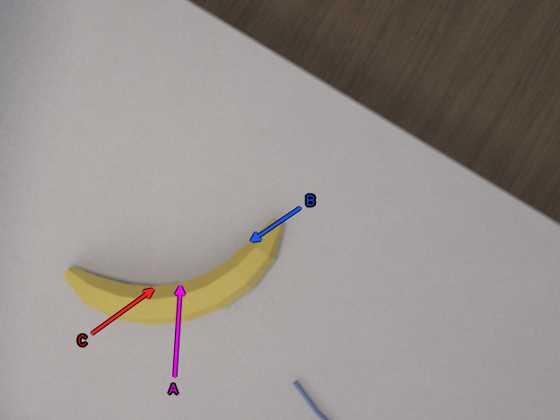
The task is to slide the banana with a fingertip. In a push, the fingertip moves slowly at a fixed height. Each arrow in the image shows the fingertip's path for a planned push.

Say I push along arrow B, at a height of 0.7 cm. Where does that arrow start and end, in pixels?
From (299, 208) to (252, 240)

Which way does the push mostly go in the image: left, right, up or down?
left

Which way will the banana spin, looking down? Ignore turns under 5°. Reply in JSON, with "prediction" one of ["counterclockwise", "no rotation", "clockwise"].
{"prediction": "no rotation"}
